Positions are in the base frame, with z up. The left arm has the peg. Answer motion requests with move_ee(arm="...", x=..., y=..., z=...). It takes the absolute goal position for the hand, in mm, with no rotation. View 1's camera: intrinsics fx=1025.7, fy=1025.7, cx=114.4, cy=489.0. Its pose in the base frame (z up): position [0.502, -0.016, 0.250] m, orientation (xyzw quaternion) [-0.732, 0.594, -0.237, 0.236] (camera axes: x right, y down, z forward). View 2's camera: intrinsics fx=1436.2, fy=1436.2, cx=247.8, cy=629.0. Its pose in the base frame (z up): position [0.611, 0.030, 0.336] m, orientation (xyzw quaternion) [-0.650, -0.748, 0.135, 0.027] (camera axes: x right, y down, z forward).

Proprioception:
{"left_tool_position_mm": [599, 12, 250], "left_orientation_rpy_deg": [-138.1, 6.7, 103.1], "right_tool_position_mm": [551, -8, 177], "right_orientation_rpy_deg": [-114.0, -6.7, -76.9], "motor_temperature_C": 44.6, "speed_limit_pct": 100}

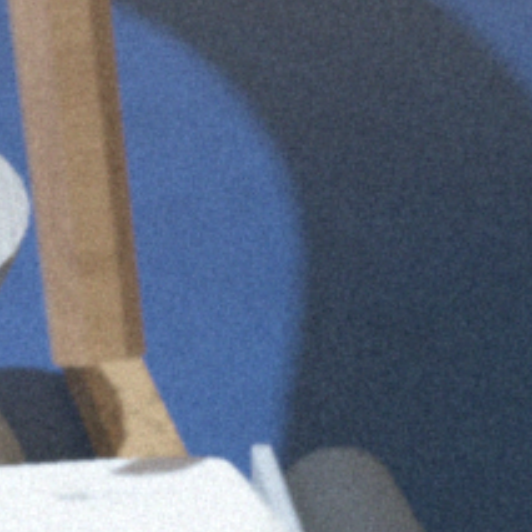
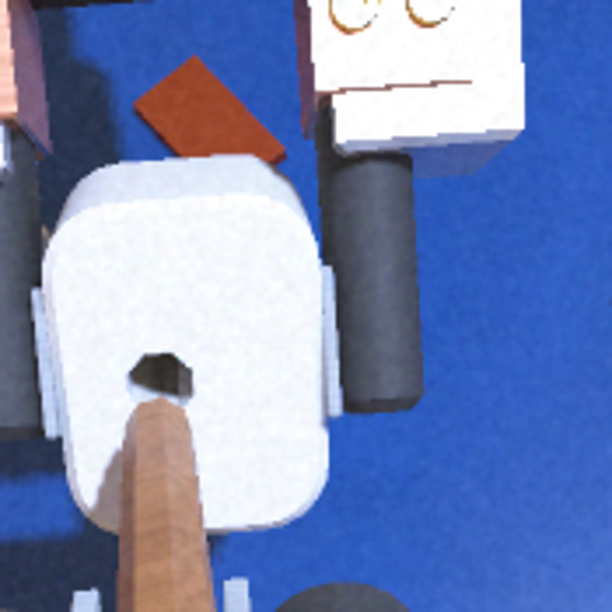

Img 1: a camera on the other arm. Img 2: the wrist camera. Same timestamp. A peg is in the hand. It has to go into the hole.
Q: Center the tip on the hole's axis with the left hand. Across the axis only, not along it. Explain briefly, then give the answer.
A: Now at [599, 12, 250]
Move by [-1, 0, 1]
x: 599 - 1 = 598
y: 12 + 0 = 12
z: 250 + 1 = 251
Answer: move_ee(arm="left", x=598, y=12, z=251)
